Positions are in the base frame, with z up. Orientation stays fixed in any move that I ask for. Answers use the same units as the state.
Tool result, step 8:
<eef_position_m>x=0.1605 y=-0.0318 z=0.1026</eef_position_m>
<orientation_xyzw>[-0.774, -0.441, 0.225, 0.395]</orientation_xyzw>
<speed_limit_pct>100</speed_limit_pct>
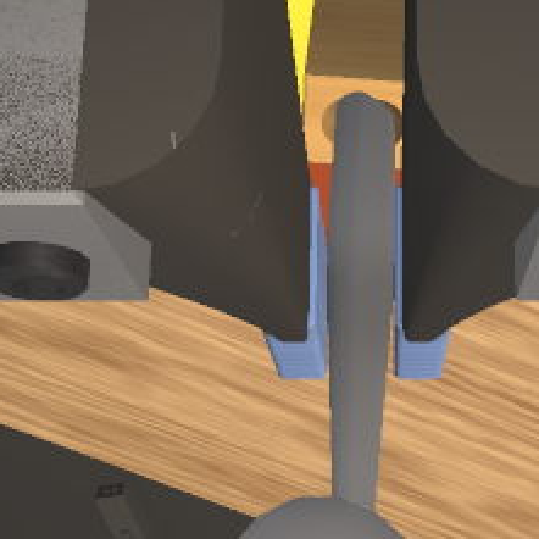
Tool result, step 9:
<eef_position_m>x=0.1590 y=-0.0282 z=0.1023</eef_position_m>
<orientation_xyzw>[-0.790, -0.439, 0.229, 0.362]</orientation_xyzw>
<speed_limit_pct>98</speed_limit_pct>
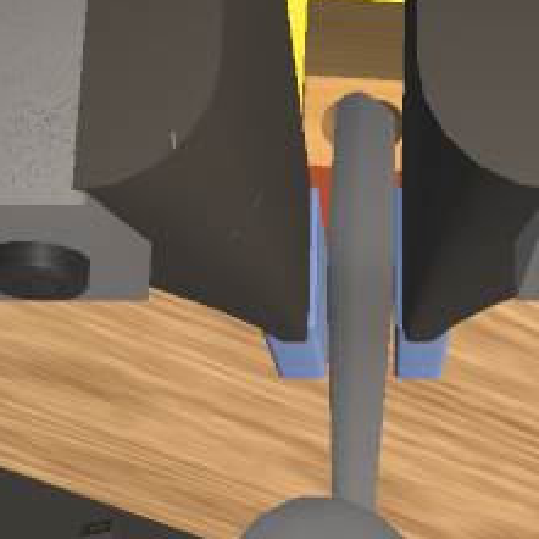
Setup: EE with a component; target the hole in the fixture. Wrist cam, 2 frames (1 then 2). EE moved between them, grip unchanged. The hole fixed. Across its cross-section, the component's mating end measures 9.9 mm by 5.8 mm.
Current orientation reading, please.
[-0.790, -0.439, 0.229, 0.362]
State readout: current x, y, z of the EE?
x=0.1590 y=-0.0282 z=0.1023
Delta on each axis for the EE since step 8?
x=-0.0015 y=0.0036 z=-0.0003
